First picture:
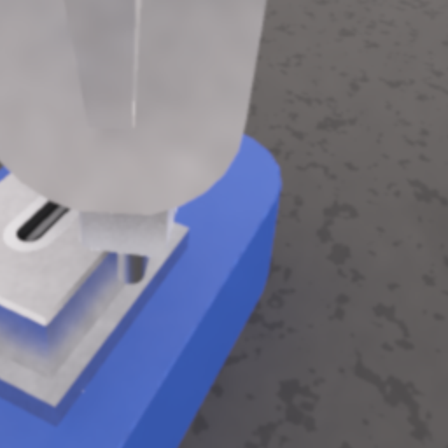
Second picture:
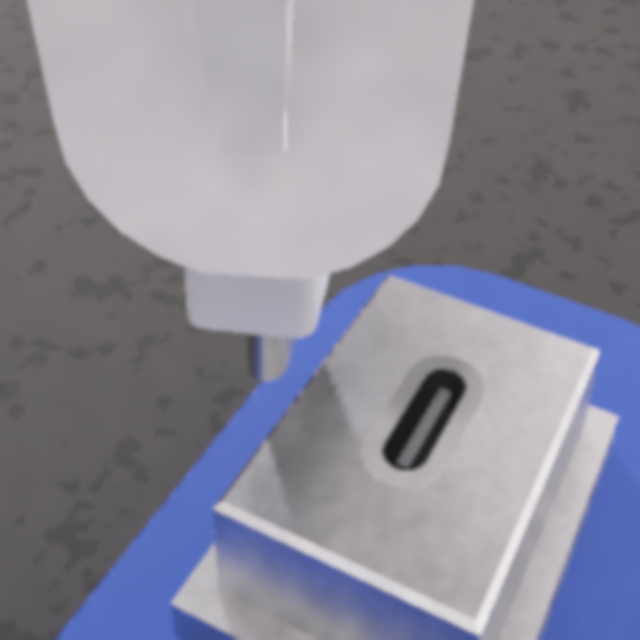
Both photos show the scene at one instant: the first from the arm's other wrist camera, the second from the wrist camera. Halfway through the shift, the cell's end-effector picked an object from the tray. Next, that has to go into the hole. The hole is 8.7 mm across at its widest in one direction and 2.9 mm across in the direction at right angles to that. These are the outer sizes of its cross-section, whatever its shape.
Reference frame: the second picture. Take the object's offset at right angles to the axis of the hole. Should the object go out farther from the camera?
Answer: No
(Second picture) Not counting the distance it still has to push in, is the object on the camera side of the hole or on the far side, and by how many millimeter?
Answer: On the far side, 6 mm.
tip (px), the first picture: (137, 253)
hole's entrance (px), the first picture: (48, 215)
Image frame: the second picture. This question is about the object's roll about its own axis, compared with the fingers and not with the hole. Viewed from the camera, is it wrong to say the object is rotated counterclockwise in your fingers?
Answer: Yes
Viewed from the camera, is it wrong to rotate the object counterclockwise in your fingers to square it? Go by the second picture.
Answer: No
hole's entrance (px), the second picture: (425, 417)
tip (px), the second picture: (277, 336)
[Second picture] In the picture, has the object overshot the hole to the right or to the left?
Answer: It has overshot to the left.
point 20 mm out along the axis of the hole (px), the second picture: (448, 158)
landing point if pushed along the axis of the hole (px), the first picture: (137, 260)
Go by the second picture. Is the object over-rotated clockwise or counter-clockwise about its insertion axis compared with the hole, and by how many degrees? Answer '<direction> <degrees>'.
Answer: counter-clockwise 20
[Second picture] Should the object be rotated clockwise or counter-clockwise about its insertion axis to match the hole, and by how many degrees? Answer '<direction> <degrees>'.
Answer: clockwise 20
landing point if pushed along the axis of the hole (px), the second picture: (277, 345)
